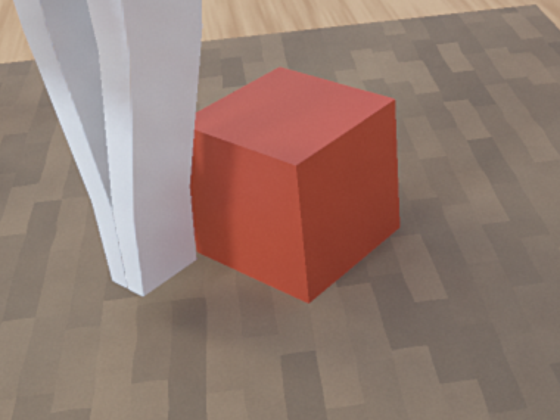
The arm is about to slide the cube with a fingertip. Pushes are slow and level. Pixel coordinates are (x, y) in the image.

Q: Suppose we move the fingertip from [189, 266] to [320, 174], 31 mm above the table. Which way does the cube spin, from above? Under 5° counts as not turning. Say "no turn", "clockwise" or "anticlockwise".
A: anticlockwise
